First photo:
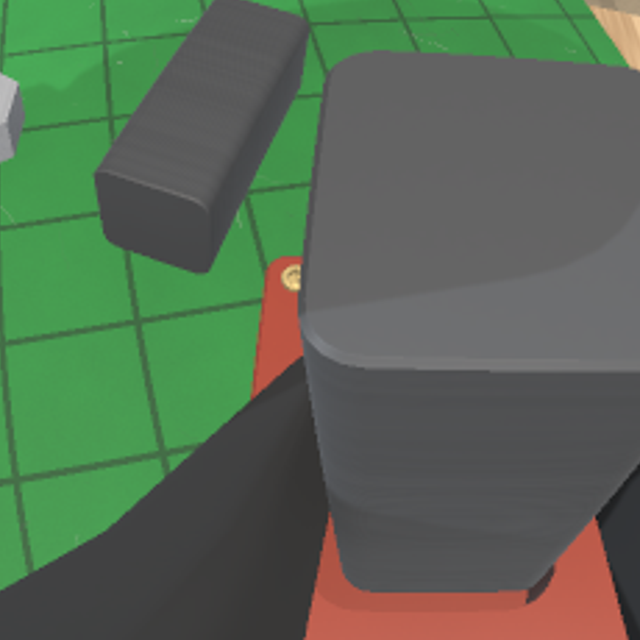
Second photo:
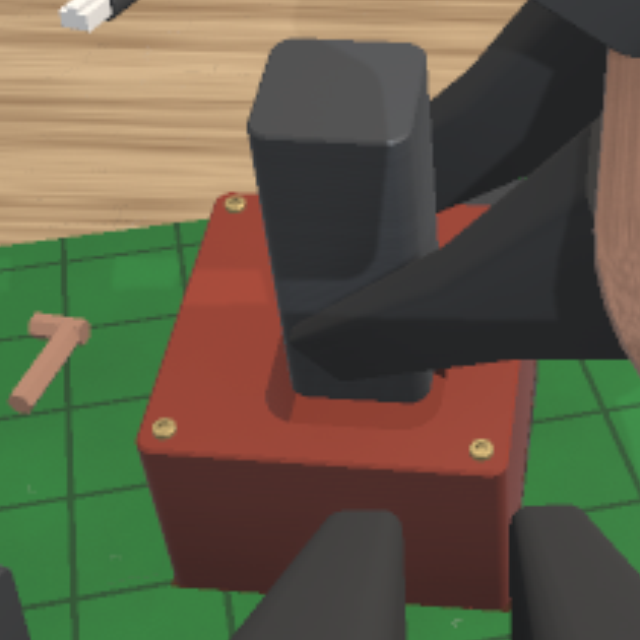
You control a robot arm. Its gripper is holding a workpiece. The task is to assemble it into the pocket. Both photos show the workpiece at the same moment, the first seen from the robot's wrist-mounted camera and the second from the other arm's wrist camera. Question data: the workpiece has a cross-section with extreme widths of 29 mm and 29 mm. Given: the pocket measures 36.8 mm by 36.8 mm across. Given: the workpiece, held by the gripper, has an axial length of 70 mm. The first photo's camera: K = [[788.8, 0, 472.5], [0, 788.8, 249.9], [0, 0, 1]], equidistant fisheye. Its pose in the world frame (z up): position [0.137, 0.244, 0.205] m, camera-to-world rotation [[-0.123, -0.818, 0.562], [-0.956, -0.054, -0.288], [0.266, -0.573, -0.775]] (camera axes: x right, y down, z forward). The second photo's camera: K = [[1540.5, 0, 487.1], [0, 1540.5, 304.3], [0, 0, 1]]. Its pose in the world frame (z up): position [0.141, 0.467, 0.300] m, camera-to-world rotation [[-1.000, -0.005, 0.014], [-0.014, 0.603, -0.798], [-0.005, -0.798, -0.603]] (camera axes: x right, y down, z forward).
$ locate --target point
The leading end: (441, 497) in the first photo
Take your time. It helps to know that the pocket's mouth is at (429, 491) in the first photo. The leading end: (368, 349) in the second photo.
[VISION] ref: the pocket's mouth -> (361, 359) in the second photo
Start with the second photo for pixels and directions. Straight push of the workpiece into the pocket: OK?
Yes. It's lined up and straight, so guide it straight in.
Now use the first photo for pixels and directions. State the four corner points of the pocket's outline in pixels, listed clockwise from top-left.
(312, 377), (541, 383), (560, 608), (300, 609)
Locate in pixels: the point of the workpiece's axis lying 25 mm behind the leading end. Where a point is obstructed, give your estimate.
(457, 432)
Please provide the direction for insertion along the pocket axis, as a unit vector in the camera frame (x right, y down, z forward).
[-0.11, 0.59, 0.80]
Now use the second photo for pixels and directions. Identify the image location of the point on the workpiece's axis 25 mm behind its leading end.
(358, 265)
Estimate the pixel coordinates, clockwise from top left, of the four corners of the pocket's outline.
(291, 292), (457, 302), (437, 432), (257, 421)
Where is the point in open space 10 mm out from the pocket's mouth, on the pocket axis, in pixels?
(357, 327)
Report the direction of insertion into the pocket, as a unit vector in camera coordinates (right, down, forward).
[0.02, 0.69, 0.72]
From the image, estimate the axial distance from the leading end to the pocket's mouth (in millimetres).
1
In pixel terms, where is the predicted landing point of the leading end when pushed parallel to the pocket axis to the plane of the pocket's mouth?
(369, 353)
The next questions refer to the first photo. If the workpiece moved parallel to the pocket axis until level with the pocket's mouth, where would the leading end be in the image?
(441, 500)
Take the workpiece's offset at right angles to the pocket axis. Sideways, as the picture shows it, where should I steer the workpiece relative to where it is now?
Further left
